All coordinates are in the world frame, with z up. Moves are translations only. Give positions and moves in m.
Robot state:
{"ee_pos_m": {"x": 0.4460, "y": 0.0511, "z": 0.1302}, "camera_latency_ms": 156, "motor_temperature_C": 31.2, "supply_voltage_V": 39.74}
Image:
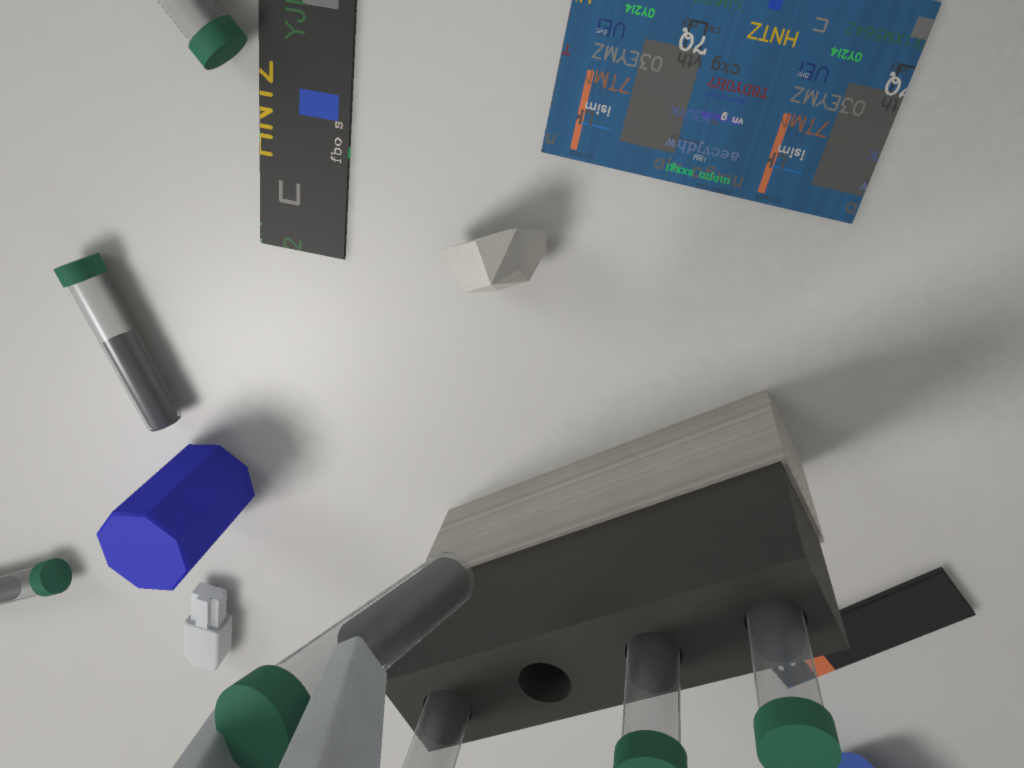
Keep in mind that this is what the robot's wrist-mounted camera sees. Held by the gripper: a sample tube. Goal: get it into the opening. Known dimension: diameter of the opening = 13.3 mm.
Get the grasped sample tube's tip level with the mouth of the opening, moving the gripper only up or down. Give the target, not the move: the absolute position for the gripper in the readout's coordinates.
{"x": 0.4460, "y": 0.0511, "z": 0.1210}
